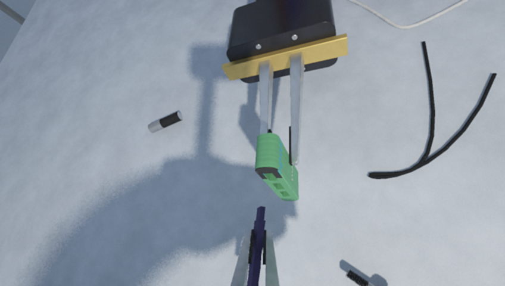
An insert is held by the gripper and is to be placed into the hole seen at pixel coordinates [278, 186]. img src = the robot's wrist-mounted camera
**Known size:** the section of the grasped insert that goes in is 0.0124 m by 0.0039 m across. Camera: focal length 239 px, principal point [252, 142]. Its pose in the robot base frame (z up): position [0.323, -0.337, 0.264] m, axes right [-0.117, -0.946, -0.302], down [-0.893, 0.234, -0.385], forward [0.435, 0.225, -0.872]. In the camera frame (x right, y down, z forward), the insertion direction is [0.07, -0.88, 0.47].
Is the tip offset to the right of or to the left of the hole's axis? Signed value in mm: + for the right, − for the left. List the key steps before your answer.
Tip at [261, 207], hole at [278, 186]
Gap along the axis ≈ 9.0 mm
Pushed straight in, it lands at [261, 196]
Its miss has a component of 16.2 px to the left
Scale that way ≈ 1.3 px/mm
Offset = 16.2 / 1.3 = 12.5 mm
Answer: -12.5

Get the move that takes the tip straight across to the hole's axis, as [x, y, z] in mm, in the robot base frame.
[-0.9, -18.9, 23.3]

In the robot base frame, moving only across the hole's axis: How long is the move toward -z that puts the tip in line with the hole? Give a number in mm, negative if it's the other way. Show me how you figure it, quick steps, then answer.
Move to the right ≈ 12.4 mm, along [-0.18, -0.95, -0.25]
Move further from the camera ≈ -27.4 mm, along [-0.05, 0.26, -0.96]
z: 12.4 × -0.25 + -27.4 × -0.96 = 23.2 mm
Answer: -23.2

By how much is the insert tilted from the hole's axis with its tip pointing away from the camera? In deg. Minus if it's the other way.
-5

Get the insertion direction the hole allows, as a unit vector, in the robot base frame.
[0.98, -0.16, -0.09]

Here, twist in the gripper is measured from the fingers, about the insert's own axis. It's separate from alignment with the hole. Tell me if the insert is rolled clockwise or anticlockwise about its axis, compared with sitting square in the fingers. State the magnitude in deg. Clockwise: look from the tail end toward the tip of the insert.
Unclear from this view: probably between 35 deg clockwise and 5 deg clockwise. I'd look again from closer, or from another side.

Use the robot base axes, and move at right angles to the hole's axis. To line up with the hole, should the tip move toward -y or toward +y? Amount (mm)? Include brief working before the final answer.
Move to the right ≈ 12.4 mm, along [-0.18, -0.95, -0.25]
Move further from the camera ≈ -27.4 mm, along [-0.05, 0.26, -0.96]
y: 12.4 × -0.95 + -27.4 × 0.26 = -18.9 mm
Answer: -y, 18.9 mm

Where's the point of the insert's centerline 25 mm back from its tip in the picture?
[257, 240]

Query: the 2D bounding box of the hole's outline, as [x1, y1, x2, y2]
[271, 183, 284, 189]
